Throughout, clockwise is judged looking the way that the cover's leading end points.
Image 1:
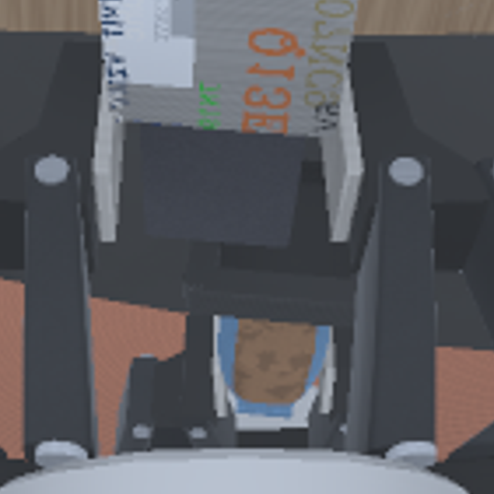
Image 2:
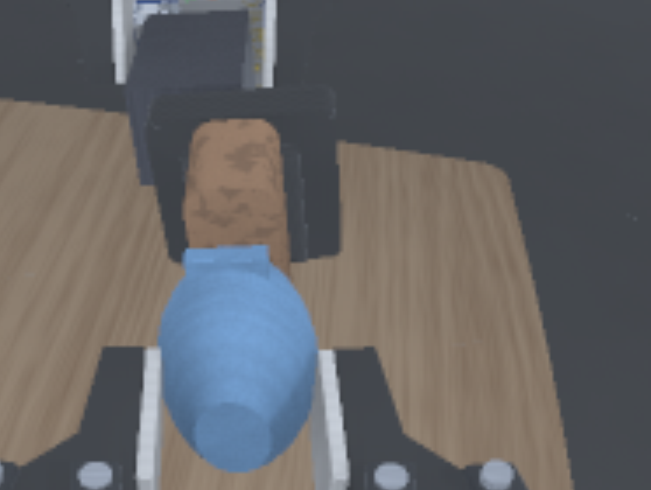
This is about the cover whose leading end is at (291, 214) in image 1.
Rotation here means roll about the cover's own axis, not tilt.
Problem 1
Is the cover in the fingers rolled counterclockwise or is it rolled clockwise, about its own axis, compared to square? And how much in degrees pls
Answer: 7 degrees counterclockwise
